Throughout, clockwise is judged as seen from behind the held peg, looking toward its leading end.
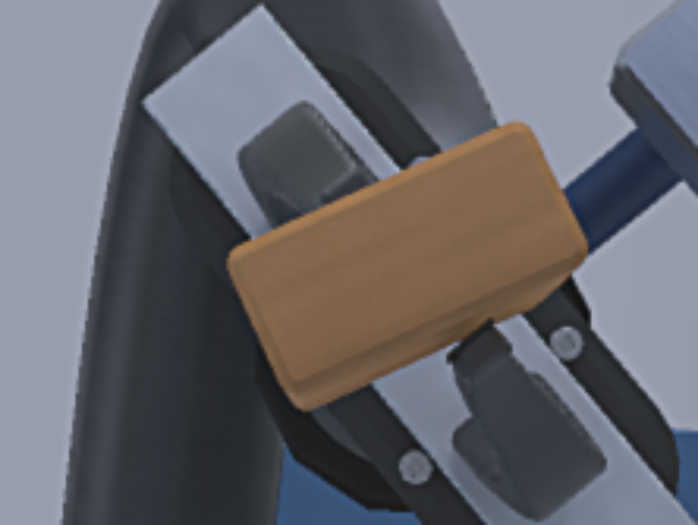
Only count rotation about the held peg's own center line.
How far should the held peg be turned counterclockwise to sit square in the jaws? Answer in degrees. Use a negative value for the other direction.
-15
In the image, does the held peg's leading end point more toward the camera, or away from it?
Toward
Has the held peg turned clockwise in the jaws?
No
